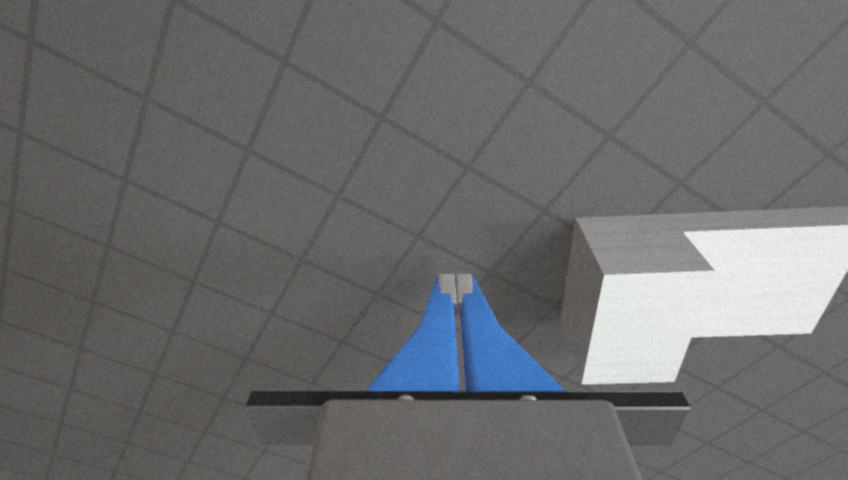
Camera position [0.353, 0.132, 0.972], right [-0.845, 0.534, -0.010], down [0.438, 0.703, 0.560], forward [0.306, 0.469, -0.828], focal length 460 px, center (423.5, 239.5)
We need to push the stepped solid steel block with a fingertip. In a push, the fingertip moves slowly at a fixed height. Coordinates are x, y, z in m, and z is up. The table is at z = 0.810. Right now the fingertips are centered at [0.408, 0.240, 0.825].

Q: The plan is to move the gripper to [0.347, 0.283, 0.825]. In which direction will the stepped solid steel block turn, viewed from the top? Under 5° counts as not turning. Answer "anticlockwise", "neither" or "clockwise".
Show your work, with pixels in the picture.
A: The push goes from [454, 281] to [632, 290].
In the picture, it goes mostly right.
The center of mass is at [673, 289].
The push's line passes through the center of mass.
Pushing right, through the center of mass, slides it with almost no turn.
Answer: neither
